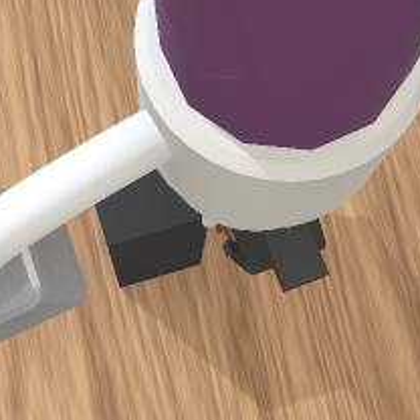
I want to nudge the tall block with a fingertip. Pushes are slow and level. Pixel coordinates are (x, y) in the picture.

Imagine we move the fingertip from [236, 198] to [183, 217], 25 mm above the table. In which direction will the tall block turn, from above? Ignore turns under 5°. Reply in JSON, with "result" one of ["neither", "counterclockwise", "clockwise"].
{"result": "neither"}
